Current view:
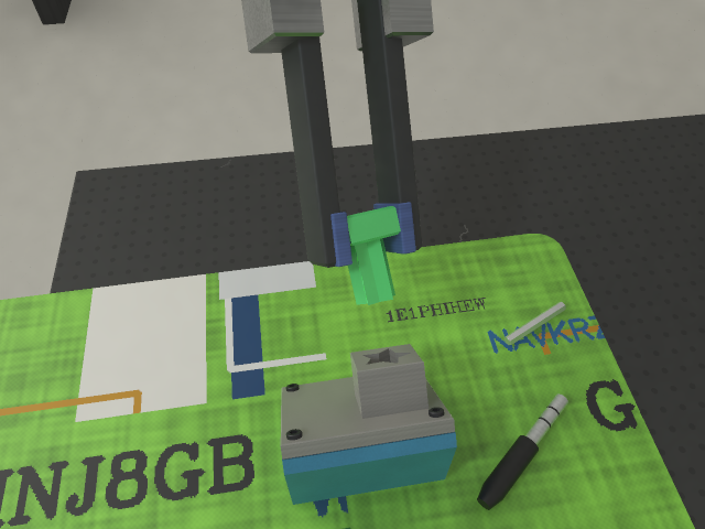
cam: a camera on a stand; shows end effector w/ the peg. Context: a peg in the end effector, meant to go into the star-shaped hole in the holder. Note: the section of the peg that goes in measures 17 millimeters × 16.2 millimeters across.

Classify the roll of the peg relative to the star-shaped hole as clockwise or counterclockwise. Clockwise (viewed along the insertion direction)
counterclockwise
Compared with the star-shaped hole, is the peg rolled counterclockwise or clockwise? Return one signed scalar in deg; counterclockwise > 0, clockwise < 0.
21
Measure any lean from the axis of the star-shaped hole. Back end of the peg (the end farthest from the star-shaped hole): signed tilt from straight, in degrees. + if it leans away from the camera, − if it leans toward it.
4°
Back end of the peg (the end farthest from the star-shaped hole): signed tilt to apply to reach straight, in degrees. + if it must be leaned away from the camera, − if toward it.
-4°
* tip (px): (377,300)
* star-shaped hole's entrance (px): (385,356)
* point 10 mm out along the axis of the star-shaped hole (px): (382,333)
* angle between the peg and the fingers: 8°
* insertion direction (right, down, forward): [0.11, 0.98, 0.15]
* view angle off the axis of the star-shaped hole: 72°
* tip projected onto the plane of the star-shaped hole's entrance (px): (383,357)
